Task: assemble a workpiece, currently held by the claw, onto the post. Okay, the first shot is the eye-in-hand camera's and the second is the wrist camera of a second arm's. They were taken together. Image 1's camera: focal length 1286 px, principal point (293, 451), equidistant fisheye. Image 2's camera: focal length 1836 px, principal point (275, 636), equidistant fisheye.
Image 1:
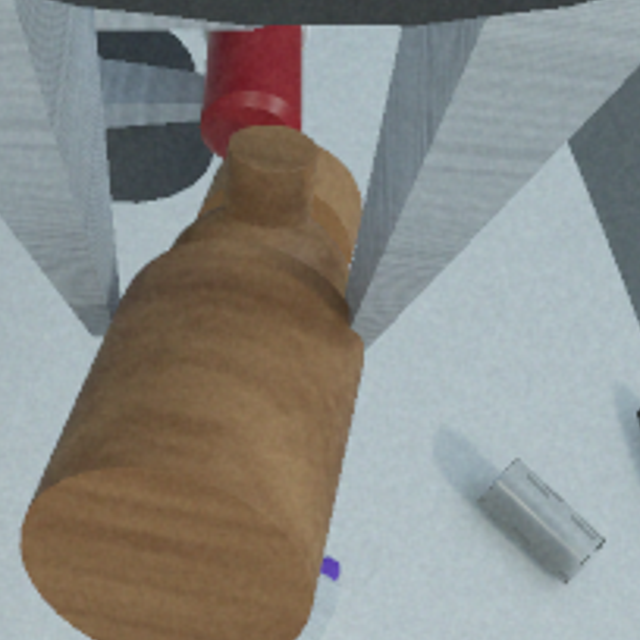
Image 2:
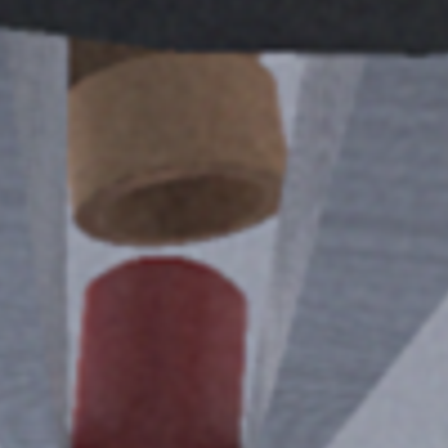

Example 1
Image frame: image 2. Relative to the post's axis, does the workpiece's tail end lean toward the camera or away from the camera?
Toward
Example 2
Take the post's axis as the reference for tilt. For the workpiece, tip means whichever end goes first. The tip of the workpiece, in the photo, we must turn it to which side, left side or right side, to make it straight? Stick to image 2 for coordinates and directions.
left
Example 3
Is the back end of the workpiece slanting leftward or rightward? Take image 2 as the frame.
It slants leftward.
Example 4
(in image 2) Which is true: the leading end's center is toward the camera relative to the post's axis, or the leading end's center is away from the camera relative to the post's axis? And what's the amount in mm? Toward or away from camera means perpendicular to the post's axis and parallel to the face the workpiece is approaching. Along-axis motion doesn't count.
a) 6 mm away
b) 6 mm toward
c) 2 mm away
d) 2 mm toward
a
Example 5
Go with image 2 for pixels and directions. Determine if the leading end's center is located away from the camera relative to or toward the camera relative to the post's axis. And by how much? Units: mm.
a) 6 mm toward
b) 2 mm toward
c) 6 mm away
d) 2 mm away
c
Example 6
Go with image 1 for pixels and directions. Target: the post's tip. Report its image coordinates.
(250, 137)
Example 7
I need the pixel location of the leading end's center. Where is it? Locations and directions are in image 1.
(286, 201)
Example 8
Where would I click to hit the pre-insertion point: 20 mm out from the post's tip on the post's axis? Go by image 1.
(246, 223)
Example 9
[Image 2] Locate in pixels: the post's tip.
(167, 286)
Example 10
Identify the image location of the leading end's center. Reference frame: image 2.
(184, 208)
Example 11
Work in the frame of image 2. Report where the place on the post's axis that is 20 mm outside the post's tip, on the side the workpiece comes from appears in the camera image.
(179, 127)
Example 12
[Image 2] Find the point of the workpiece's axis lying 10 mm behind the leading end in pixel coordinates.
(172, 126)
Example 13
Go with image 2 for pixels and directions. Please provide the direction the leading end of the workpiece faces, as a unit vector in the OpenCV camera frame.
[0.15, 0.98, -0.13]
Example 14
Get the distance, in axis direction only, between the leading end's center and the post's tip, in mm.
14
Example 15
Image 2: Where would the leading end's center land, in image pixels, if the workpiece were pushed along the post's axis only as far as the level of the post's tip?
(176, 316)
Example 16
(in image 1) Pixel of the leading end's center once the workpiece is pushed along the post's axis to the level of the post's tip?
(287, 144)
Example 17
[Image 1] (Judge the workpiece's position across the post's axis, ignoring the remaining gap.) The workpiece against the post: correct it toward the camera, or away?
toward the camera
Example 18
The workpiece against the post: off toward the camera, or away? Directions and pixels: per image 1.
away
